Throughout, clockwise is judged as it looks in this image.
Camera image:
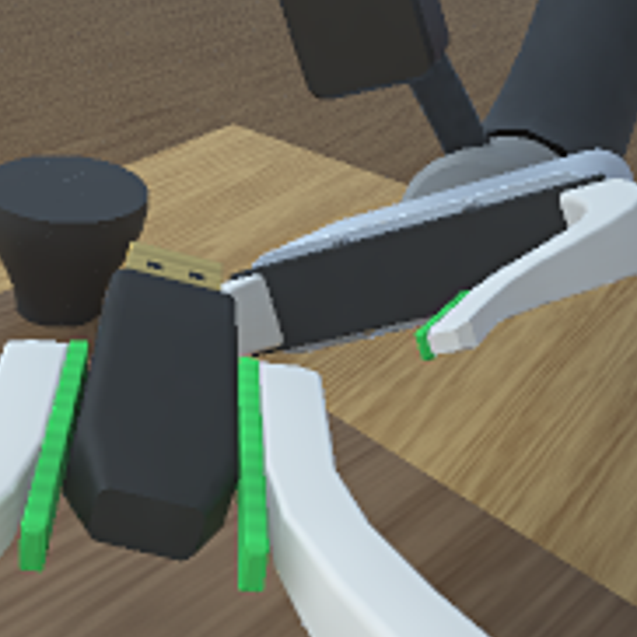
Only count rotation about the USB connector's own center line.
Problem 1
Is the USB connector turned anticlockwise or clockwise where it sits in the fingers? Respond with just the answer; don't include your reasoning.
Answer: clockwise
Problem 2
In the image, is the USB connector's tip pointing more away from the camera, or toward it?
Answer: away
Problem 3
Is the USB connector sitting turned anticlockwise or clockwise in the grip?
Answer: clockwise
